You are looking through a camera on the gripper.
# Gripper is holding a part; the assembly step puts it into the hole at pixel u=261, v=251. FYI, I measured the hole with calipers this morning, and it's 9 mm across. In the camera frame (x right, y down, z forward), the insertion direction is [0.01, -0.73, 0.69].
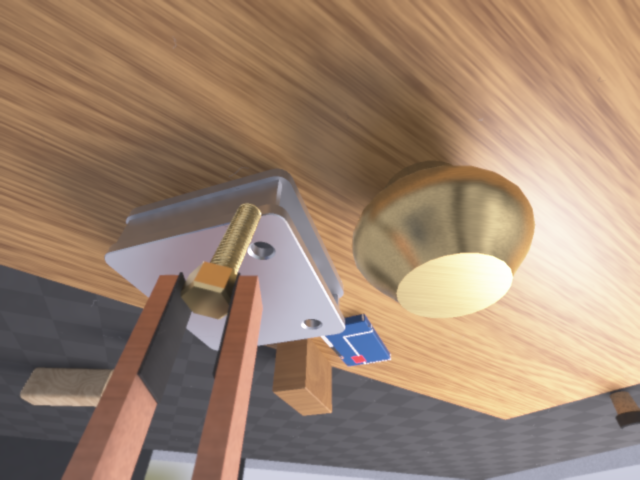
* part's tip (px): (249,212)
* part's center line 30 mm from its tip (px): (218,277)
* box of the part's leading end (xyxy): [238, 202, 261, 221]
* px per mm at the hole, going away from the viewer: 1.7
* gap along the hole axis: 3 mm
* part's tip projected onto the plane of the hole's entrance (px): (251,206)
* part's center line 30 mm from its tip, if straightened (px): (232,286)
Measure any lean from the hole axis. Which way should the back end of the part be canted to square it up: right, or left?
It should be canted right.
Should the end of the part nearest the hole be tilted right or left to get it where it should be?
left
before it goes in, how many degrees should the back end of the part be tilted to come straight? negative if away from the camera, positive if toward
-4.9°
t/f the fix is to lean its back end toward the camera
false
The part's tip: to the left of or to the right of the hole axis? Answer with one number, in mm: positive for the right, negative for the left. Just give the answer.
-7
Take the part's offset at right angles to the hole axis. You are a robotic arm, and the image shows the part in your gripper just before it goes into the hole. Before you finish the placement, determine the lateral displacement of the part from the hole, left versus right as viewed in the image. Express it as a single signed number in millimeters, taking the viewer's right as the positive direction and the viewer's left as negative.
-7 mm
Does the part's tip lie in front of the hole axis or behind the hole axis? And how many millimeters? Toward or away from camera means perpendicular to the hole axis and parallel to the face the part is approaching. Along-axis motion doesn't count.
in front, 22 mm
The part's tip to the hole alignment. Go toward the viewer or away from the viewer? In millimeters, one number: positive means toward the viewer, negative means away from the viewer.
-22
